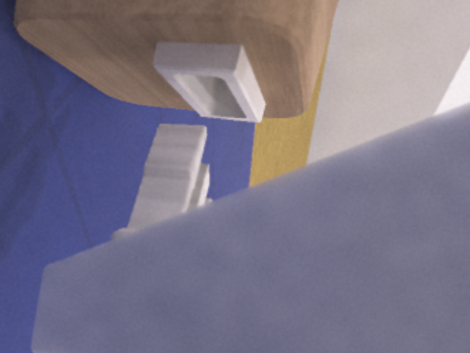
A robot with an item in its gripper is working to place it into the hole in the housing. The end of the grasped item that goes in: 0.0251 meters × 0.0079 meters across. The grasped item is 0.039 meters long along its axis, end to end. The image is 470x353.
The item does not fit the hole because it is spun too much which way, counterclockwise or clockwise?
clockwise

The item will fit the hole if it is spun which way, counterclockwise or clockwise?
counterclockwise

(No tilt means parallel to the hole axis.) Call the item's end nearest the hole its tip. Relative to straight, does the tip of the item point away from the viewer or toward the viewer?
away

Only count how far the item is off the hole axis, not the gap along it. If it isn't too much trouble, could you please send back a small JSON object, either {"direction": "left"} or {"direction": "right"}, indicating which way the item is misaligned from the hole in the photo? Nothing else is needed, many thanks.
{"direction": "left"}

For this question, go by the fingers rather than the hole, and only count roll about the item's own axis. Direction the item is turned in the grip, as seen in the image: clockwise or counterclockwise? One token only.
clockwise

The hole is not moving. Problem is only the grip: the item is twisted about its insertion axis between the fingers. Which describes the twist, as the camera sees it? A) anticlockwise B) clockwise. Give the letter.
B

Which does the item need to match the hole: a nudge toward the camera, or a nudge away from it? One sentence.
It needs a nudge away from the camera.

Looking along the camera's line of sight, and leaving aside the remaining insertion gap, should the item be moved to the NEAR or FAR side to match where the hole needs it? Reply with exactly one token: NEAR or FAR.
FAR
